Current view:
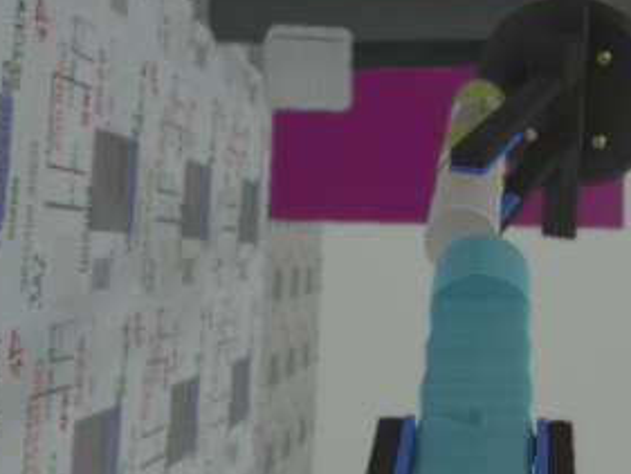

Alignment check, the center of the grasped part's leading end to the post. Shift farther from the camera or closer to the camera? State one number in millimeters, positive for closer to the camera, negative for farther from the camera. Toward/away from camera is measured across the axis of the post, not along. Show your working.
Leading end at (482, 275), post at (461, 243)
Gap along the axis ≈ 13.1 mm
Pushed straight on, it lands at (483, 253)
Its miss has a component of 7.6 px farther from the camera
Scale that way ≈ 3.69 px/mm
Offset = 7.6 / 3.69 = 2.1 mm
Answer: 2.1

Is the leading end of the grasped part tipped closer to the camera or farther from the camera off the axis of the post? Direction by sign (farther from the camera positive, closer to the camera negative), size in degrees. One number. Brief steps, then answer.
Leading end at (482, 275)
50 mm back along its center line: (475, 414)
If it were straight, that would be at (472, 387)
The difference has a component of 28.3 px farther from the camera
At about 4.58 px/mm, that's 28.3 / 4.58 = 6.2 mm
Its tail end leans asin(6.2 / 50) = 7° that way, so its leading end points closer to the camera
Answer: -7
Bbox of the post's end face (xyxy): [424, 208, 498, 276]
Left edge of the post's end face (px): (424, 239)
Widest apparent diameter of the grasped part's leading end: 96 px
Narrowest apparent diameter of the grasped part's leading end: 81 px
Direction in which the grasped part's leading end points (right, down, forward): [-0.05, -0.44, 0.90]
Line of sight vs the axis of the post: 23°
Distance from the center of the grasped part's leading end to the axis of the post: 6.2 mm
